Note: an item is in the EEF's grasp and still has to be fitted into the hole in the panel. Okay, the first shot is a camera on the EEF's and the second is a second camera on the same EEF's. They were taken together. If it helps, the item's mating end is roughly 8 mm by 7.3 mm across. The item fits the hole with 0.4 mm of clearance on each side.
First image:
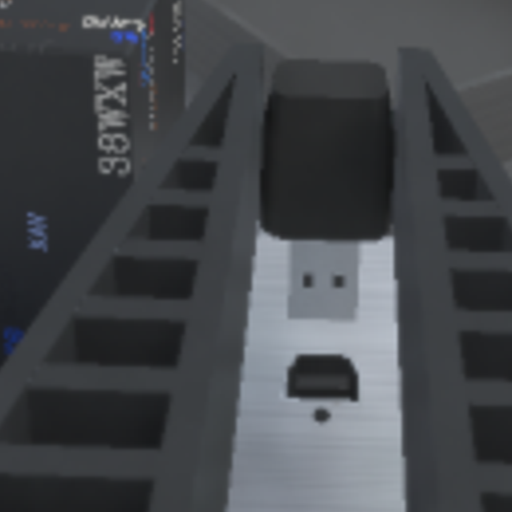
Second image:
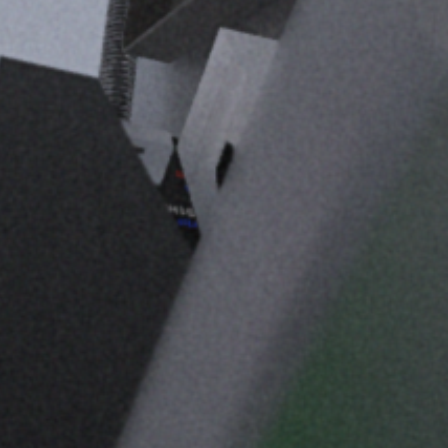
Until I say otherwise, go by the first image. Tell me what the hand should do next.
It's lined up and straight, so slide it straight in.
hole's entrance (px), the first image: [322, 376]
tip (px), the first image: [322, 301]
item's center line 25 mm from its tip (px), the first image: [329, 117]
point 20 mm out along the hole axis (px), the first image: [327, 240]
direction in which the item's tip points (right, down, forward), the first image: [-0.02, 0.92, 0.40]
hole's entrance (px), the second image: [225, 167]
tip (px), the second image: [164, 154]
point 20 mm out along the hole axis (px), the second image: [117, 143]
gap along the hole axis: 11.2 mm
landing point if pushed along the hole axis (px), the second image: [224, 167]
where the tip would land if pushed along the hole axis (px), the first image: [320, 375]
